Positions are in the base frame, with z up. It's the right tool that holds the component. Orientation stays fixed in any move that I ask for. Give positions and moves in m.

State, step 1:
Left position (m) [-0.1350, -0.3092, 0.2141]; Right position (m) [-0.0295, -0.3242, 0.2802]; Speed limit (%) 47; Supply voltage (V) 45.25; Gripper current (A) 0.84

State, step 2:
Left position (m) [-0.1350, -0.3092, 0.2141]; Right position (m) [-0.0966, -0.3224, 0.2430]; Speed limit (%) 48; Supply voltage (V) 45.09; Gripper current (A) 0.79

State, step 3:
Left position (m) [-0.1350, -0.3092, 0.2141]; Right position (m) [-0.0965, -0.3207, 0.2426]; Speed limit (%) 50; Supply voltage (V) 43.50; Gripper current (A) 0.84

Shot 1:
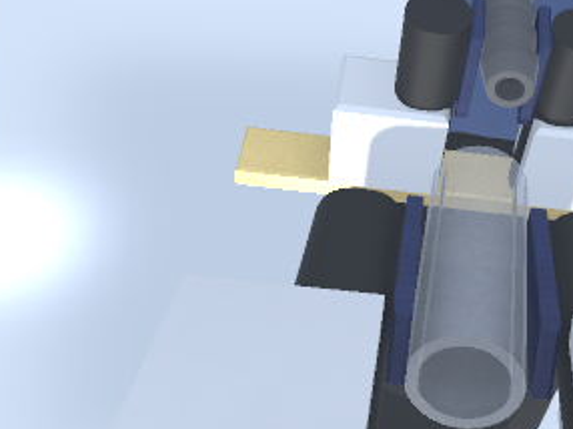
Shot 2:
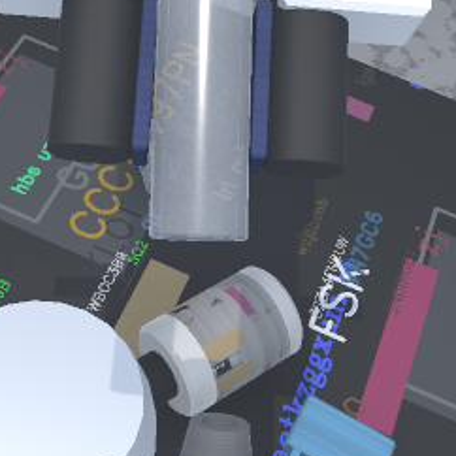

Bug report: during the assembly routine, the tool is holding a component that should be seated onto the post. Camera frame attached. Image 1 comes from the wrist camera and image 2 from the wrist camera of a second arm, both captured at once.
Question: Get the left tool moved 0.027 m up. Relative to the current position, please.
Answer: [0.0000, 0.0000, 0.0270]
